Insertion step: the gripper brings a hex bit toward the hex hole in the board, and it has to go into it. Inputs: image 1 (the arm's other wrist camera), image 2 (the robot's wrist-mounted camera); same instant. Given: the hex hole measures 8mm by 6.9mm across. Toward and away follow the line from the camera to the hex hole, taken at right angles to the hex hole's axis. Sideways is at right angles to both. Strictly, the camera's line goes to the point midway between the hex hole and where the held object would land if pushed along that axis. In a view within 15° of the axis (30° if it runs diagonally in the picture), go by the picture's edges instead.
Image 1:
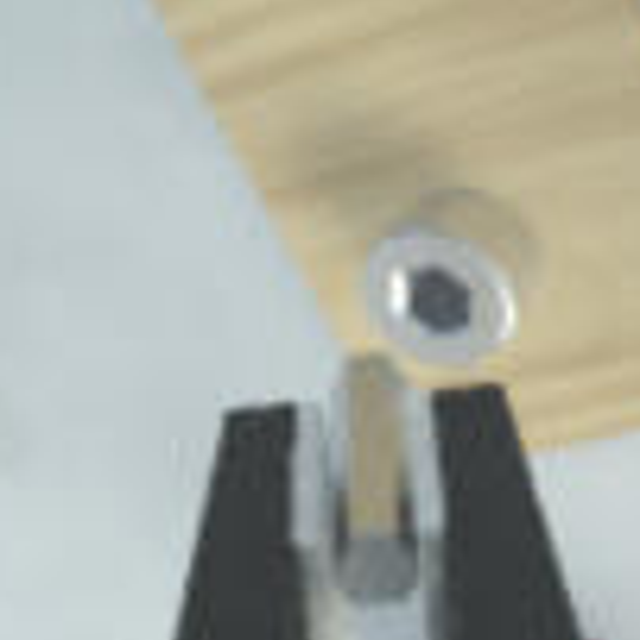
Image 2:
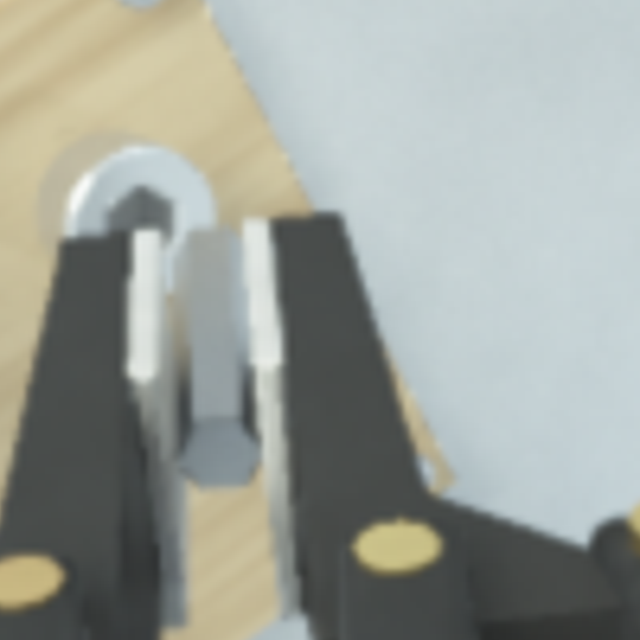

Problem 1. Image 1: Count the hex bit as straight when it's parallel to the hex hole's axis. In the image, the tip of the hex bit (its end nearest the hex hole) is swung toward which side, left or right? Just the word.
left
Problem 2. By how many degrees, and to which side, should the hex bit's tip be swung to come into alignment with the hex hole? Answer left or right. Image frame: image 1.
14 degrees, right
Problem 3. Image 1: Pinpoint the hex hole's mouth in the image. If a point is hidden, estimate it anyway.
(433, 302)
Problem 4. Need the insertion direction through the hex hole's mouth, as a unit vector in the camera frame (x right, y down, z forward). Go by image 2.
[-0.44, -0.23, 0.87]
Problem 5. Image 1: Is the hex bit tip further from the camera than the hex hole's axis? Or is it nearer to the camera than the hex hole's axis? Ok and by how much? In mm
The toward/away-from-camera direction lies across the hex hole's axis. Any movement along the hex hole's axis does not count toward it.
0.5 mm further
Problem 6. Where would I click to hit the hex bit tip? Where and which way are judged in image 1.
(369, 382)
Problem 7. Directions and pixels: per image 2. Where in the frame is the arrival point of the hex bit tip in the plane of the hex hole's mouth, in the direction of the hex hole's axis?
(149, 222)
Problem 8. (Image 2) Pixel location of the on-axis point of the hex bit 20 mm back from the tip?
(216, 360)
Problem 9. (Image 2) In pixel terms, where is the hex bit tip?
(211, 257)
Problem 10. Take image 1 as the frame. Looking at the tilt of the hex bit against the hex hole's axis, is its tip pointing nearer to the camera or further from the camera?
Further
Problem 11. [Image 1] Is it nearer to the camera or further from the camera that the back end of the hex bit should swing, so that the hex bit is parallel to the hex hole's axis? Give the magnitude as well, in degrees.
21° further
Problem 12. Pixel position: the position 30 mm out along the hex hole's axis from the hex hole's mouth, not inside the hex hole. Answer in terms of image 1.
(308, 473)
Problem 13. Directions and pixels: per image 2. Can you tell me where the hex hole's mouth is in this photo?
(143, 226)
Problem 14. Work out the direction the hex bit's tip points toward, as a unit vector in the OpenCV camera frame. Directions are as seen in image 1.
[-0.05, -0.43, 0.90]
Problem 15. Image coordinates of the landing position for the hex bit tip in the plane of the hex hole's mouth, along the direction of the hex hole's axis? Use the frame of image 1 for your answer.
(428, 303)
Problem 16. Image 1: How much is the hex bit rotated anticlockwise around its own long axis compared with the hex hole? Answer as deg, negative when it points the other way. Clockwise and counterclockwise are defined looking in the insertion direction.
-21
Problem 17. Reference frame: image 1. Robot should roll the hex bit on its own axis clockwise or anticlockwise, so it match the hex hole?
anticlockwise
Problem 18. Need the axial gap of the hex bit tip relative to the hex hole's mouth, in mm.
14.9
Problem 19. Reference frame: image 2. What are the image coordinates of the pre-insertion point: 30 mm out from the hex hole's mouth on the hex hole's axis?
(279, 301)
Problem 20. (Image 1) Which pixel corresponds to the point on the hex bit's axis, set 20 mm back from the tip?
(373, 480)
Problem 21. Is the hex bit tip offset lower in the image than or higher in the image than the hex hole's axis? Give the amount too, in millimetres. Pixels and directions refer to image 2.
0.6 mm higher
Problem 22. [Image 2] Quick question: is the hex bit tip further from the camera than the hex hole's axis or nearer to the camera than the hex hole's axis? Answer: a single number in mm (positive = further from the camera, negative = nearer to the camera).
+0.3
